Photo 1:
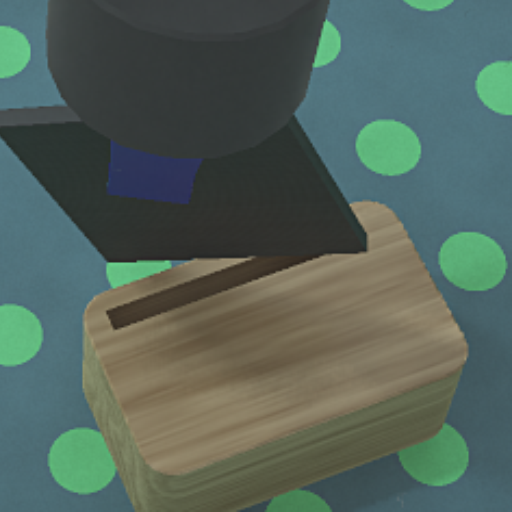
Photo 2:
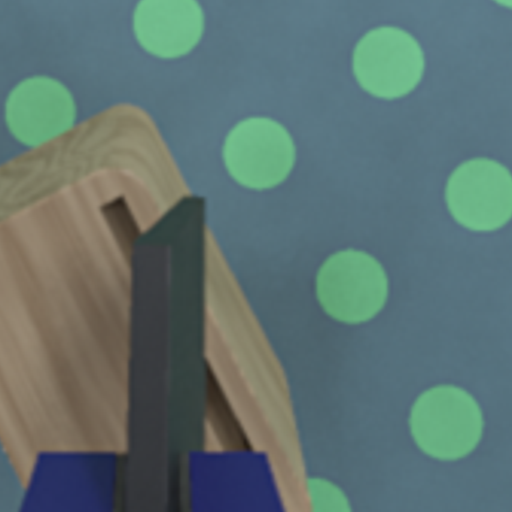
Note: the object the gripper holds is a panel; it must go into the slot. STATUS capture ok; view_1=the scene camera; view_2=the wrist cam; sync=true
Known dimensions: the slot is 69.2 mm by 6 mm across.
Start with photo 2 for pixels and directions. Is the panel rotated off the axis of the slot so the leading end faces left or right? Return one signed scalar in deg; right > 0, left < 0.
4
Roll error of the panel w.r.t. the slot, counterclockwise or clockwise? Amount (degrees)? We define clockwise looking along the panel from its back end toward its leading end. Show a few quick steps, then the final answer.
Across its leading end, its midline runs from [181, 386] to [205, 387]
Matched to the slot, that would run from [183, 392] to [204, 380]
So it's rolled about 28° clockwise
Answer: 28° clockwise
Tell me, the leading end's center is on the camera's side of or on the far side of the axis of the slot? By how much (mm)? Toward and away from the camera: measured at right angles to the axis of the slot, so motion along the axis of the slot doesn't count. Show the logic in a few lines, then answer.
Photo 2: leading end at [193, 386], slot at [186, 348]
Photo 1: leading end at [235, 249], slot at [233, 276]
Let g be the gap along the axis, d the offset away from photo 2's camera, and s the offset to the right in photo 2
s ≈ 1.2 mm
In photo 2 it looks 6.2 mm out along the axis: 0.51 g + 0.86 d = 6.2
In photo 1 it looks -0.4 mm across the axis (right is positive): 1.0 d - 0.09 s = -0.4
Solving: g = 12.6 mm, d = -0.3 mm
Answer: 0.3 mm to the camera's side
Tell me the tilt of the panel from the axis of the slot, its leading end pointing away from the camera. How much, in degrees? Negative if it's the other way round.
20
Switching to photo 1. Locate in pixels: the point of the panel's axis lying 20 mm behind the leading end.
[212, 218]
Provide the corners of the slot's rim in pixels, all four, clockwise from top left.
[105, 310], [350, 223], [360, 242], [114, 330]
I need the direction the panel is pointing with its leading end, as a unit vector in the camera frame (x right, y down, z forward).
[0.41, 0.50, 0.76]
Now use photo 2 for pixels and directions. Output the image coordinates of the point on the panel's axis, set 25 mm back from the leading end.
[184, 427]
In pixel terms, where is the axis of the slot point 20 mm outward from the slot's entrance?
[188, 414]
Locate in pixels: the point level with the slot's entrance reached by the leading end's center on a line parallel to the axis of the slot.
[192, 347]
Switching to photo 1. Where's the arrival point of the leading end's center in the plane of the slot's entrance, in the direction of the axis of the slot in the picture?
[232, 272]
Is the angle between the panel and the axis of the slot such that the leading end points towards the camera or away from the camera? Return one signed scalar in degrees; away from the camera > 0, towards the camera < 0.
6
